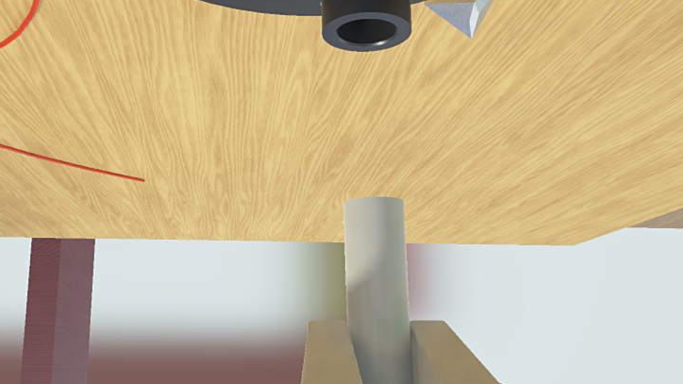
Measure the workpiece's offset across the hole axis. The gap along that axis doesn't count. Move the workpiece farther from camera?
Yes
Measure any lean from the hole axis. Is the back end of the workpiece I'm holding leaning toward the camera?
No.
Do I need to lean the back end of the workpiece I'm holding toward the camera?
Yes.
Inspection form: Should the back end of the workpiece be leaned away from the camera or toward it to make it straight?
The back end should be leaned 1.6° toward the camera.
